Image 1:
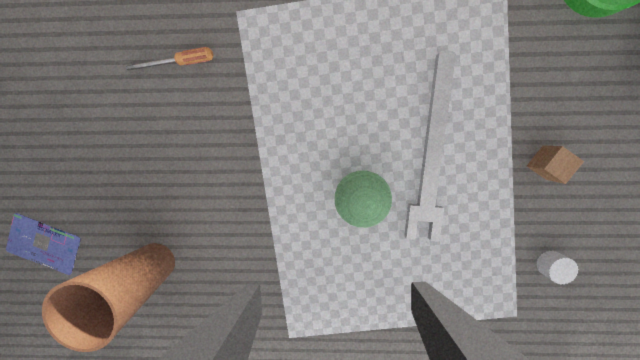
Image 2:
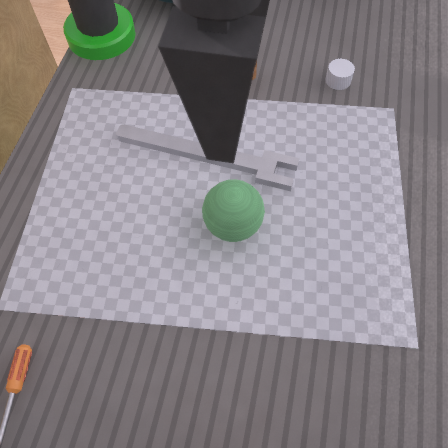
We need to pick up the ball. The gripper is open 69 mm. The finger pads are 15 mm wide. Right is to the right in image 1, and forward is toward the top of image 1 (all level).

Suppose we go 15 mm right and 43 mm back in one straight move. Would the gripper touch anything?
No.
